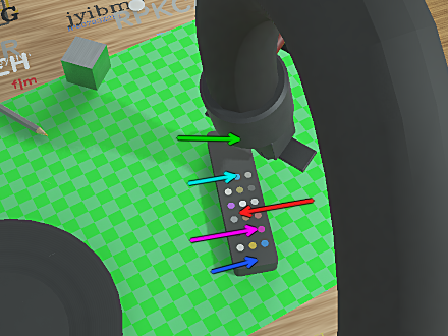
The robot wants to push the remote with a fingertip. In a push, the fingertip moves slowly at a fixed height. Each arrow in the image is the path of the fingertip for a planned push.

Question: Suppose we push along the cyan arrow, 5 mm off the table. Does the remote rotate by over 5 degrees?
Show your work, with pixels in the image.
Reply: The push goes from [189, 183] to [234, 176].
In the image, it goes mostly right.
The center of mass is at [240, 197].
The push's line passes above the center of mass.
Pushing right, above the center of mass, turns it clockwise.
Answer: Yes.
